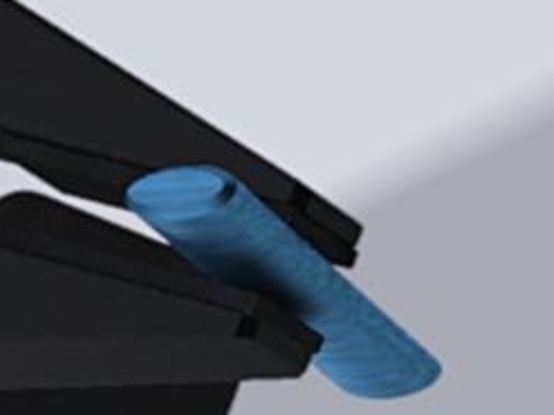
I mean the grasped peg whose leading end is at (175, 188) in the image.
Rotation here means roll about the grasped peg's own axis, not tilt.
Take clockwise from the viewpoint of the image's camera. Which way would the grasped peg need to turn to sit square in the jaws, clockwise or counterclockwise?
clockwise

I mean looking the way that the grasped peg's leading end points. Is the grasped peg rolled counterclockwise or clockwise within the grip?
clockwise

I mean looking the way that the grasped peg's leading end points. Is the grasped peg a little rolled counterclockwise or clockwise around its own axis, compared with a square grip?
clockwise
